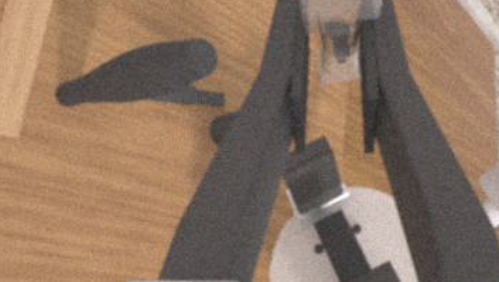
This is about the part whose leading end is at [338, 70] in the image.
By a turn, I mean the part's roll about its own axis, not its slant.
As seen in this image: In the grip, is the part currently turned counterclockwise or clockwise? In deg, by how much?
counterclockwise, 10°
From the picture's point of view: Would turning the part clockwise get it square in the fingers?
yes
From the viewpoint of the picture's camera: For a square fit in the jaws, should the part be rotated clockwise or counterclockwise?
clockwise
